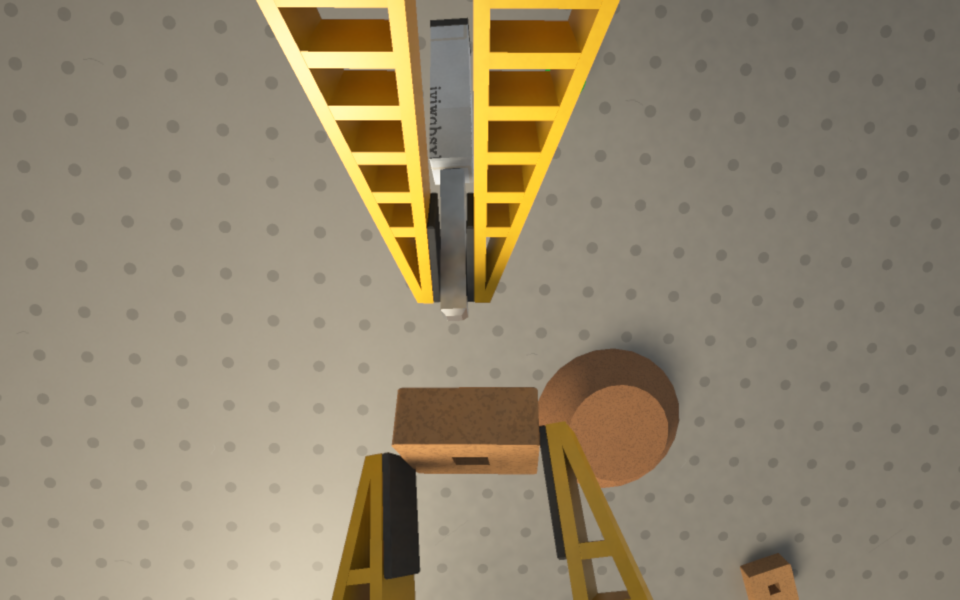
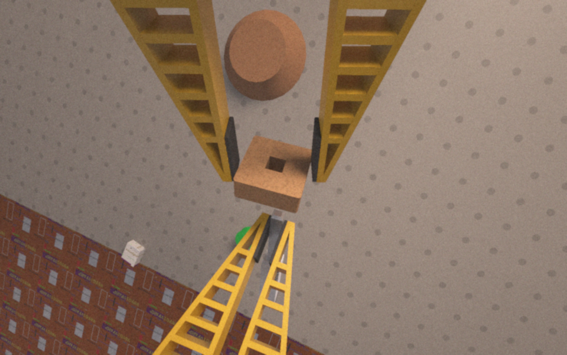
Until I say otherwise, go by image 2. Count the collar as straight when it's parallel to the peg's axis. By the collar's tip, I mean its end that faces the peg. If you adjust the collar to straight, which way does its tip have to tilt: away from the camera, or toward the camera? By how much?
Toward the camera, 8 degrees

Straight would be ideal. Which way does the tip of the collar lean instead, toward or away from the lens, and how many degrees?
Away from the lens, 8°

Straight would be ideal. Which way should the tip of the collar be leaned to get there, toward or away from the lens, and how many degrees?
Toward the lens, 8°

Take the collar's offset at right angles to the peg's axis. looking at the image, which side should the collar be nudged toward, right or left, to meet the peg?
right

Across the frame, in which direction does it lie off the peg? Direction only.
left

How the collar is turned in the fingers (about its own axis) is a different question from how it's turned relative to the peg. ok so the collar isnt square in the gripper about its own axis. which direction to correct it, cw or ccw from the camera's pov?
ccw
